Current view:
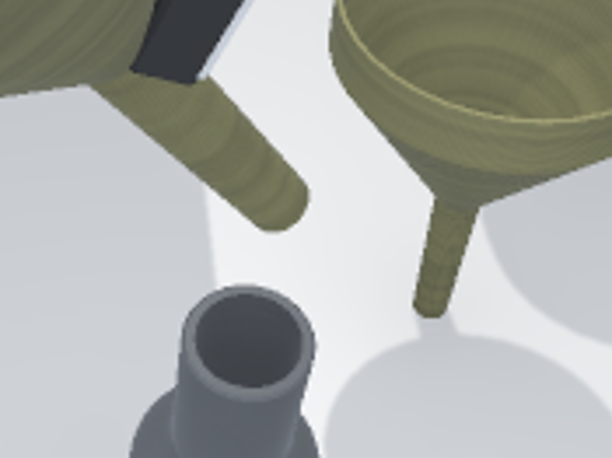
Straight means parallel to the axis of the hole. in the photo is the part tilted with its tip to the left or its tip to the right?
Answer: right
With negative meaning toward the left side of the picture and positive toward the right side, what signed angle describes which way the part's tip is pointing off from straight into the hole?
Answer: +32°
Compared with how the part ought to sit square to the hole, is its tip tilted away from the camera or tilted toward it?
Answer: Away from the camera
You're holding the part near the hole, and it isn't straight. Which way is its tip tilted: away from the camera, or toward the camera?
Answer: away
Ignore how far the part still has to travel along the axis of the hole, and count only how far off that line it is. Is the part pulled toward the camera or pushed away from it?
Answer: pushed
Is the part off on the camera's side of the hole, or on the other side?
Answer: the other side
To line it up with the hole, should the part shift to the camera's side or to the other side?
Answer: the camera's side
